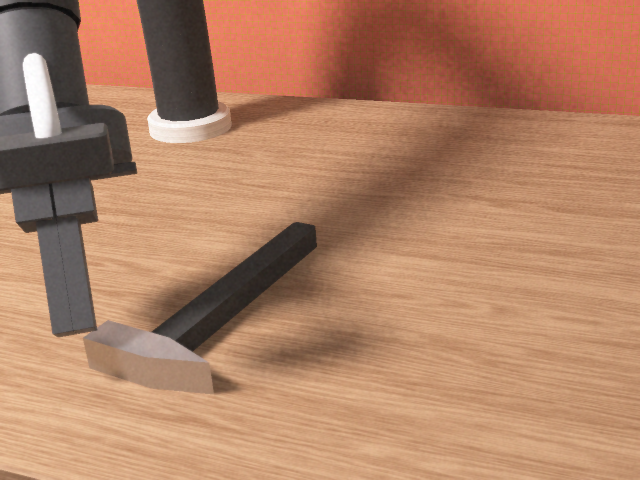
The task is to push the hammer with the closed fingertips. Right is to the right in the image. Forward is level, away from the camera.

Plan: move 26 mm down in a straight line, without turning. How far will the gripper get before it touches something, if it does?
About 4 mm
